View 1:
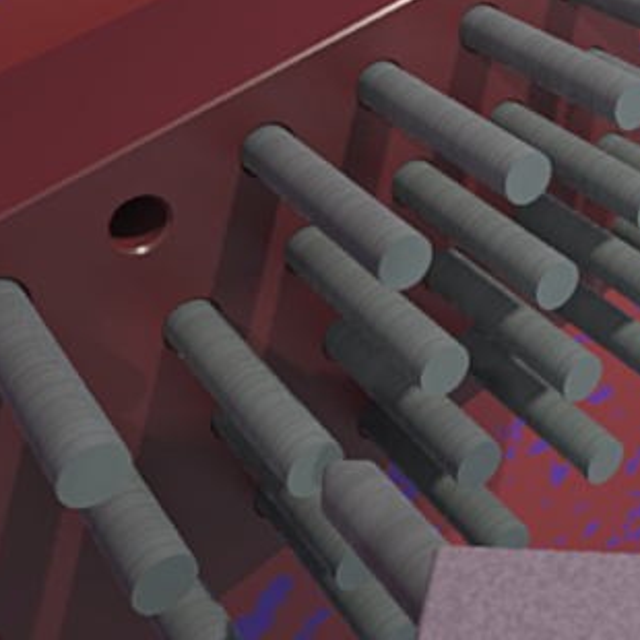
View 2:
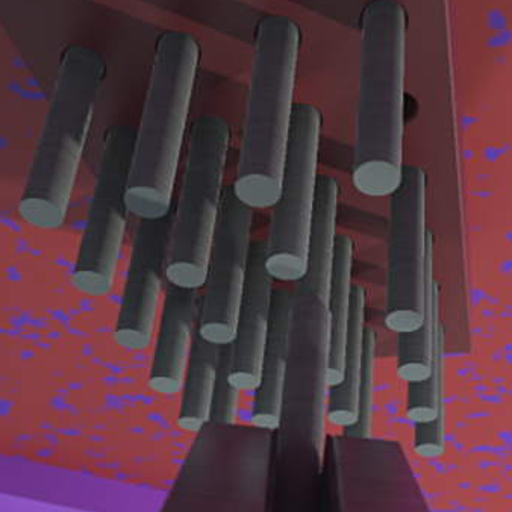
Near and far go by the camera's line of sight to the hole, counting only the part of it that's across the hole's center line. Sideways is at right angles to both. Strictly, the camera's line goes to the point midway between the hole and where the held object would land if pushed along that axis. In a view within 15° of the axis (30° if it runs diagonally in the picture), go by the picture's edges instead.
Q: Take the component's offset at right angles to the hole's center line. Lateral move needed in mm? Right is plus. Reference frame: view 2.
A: 12.0 mm

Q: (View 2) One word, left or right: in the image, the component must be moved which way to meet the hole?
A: right

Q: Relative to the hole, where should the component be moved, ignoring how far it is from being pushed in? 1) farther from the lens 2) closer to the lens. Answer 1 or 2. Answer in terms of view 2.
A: 2

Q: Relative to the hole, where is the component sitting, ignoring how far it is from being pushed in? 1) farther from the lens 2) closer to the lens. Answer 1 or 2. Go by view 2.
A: 1

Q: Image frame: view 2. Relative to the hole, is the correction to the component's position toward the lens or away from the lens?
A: Toward the lens
